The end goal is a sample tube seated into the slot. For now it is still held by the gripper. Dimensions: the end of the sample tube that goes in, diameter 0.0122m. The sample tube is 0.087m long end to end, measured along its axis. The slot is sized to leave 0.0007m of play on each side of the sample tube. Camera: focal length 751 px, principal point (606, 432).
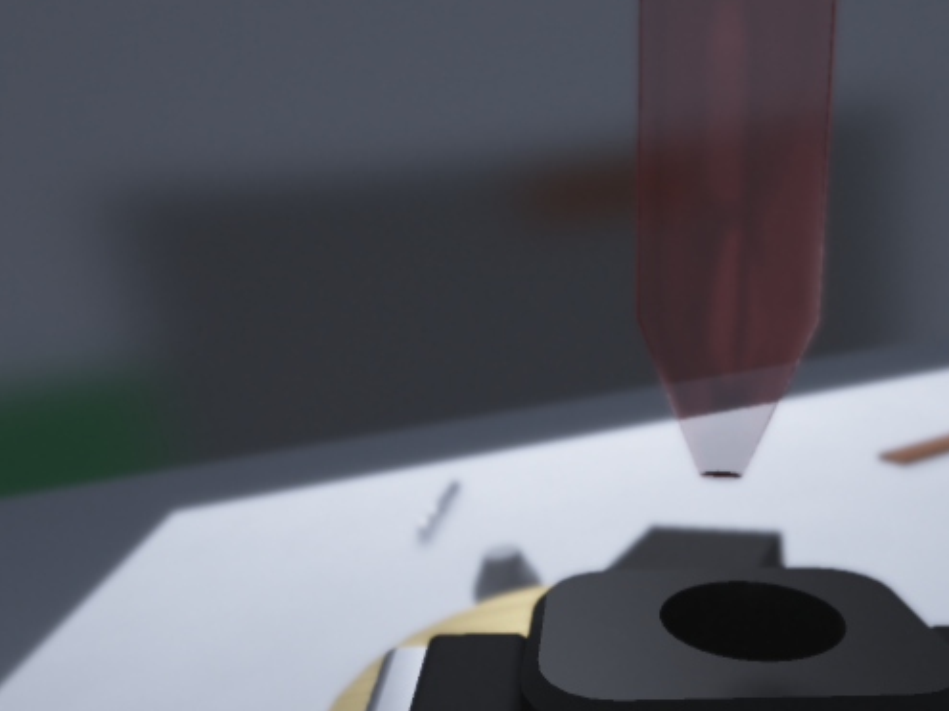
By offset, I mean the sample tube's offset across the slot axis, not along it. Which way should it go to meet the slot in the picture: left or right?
Right

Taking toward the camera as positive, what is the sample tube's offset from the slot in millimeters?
1.4 mm

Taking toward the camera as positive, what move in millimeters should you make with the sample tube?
-1.4 mm
